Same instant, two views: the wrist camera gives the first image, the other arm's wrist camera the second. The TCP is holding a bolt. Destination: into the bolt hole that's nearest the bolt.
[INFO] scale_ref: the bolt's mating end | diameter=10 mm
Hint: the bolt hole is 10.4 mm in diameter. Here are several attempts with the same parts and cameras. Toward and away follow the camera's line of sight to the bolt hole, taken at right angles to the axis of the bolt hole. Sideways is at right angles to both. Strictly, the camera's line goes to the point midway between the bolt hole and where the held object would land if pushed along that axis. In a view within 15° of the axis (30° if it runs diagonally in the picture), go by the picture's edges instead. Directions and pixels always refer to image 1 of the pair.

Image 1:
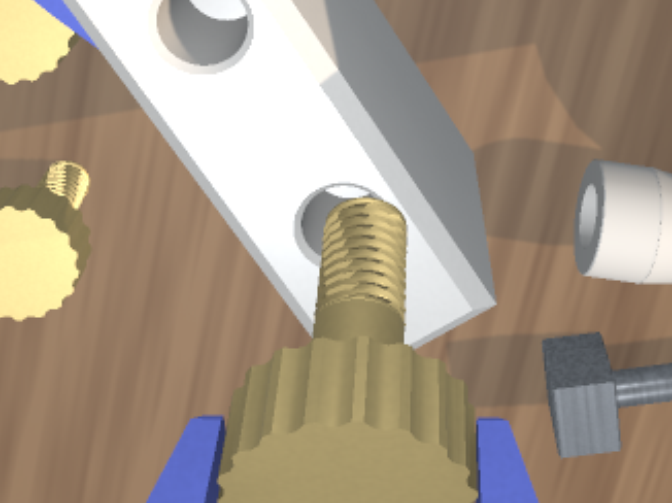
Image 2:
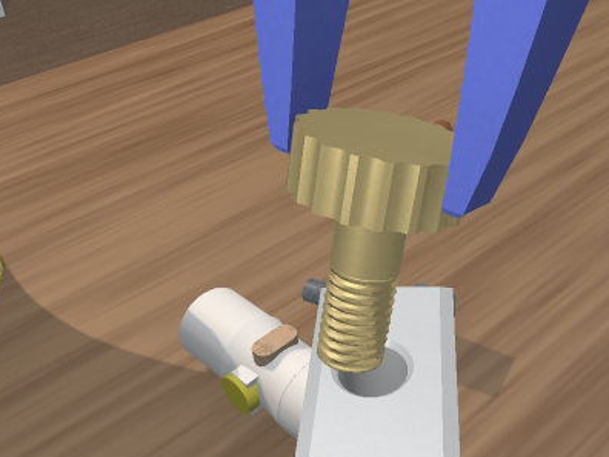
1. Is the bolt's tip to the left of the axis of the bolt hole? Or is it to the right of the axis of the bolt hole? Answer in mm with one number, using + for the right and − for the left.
+2.6
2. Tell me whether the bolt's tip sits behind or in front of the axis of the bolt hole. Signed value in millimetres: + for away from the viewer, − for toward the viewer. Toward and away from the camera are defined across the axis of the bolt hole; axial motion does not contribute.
-1.9
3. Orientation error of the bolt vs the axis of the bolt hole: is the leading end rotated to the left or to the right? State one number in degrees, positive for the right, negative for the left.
0

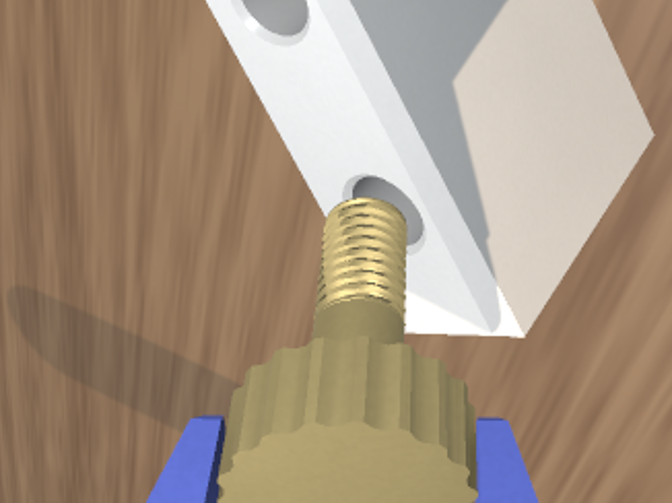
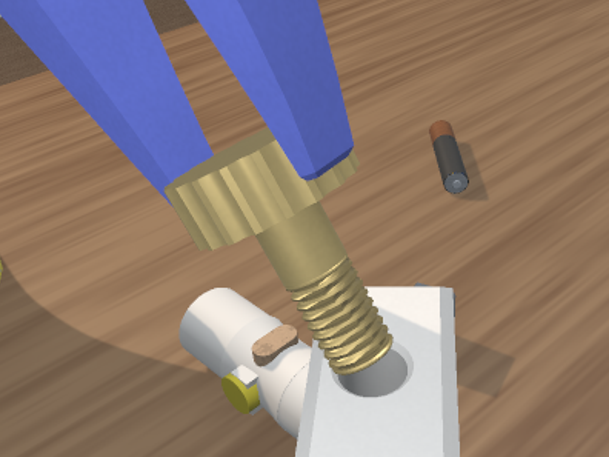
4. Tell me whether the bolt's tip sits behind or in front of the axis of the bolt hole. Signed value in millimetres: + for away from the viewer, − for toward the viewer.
-1.6
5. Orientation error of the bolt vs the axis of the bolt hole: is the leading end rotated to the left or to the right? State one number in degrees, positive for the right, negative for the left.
-28

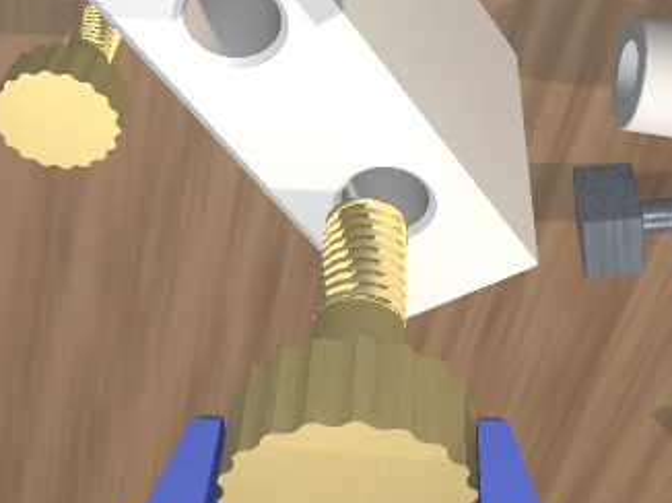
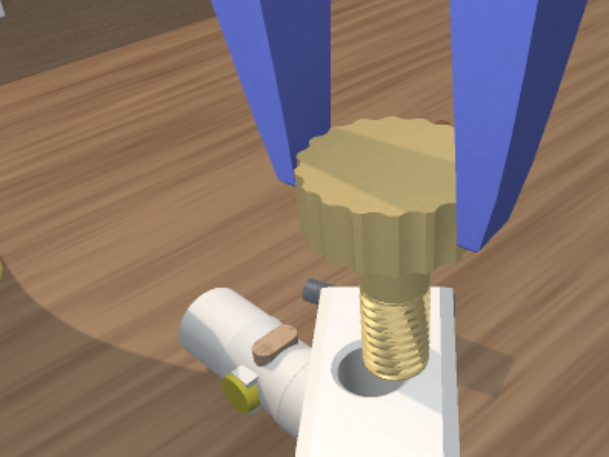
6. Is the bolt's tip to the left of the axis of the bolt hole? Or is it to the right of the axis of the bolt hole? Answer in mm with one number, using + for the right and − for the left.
-2.1
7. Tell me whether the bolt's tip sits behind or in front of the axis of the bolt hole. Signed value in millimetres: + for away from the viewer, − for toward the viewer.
+3.0
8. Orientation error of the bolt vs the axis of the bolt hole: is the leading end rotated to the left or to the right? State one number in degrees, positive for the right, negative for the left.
0
